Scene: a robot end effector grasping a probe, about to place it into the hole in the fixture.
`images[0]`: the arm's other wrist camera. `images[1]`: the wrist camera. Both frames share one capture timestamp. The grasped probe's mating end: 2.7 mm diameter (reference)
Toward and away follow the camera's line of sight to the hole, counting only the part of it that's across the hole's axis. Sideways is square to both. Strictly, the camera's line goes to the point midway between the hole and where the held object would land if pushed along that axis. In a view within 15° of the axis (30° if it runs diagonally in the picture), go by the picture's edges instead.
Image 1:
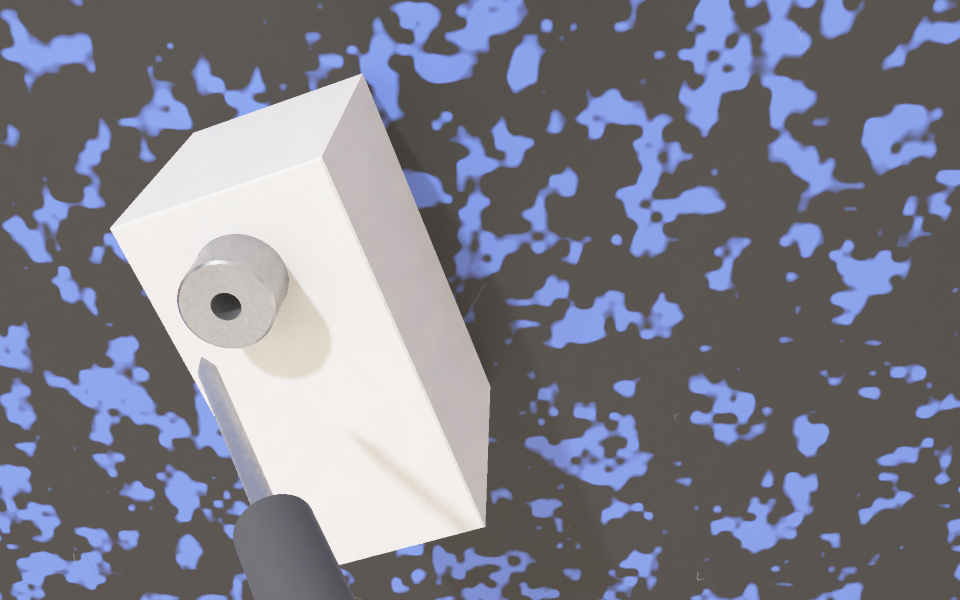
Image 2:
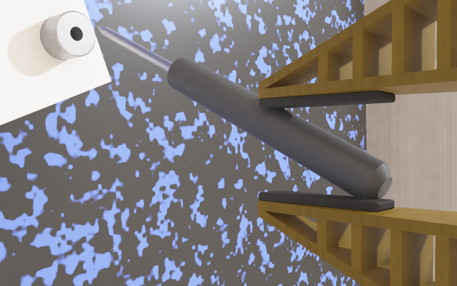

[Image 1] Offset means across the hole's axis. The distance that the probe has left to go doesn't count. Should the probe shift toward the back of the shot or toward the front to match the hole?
Toward the front
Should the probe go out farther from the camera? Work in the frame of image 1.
No
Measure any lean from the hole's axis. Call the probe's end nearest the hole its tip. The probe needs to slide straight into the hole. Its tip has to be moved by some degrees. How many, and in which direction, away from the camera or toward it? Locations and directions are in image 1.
14 degrees, toward the camera.
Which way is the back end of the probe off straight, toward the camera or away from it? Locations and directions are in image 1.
Toward the camera, by 14°.
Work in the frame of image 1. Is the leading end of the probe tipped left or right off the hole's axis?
Left
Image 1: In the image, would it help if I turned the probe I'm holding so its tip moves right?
Yes
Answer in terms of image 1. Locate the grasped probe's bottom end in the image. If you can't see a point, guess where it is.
(202,358)
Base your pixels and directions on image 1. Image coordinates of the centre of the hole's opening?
(226,306)
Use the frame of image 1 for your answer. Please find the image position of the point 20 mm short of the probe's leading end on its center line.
(234,433)
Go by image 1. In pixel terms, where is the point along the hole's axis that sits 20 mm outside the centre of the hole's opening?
(188,377)
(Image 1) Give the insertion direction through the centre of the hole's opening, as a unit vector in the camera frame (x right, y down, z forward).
[0.03, -0.46, 0.89]
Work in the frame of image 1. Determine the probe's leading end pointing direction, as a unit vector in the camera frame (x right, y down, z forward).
[-0.41, -0.41, 0.81]
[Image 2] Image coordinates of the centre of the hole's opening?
(76,33)
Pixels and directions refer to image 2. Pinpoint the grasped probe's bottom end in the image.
(97,26)
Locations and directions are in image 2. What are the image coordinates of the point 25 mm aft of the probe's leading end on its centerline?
(147,54)
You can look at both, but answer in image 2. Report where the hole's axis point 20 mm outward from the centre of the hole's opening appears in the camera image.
(113,24)
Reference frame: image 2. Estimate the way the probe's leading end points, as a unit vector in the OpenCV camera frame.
[-0.69, -0.44, 0.57]
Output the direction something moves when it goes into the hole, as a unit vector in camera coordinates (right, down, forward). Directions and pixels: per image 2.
[-0.75, -0.01, 0.67]
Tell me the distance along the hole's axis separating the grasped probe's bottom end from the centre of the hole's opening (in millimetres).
13.5 mm
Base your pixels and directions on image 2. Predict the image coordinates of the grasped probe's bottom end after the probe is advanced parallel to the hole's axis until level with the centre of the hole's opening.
(74,33)
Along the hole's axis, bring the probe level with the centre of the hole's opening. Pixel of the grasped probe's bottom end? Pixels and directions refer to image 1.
(226,312)
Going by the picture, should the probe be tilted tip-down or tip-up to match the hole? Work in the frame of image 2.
tip-down
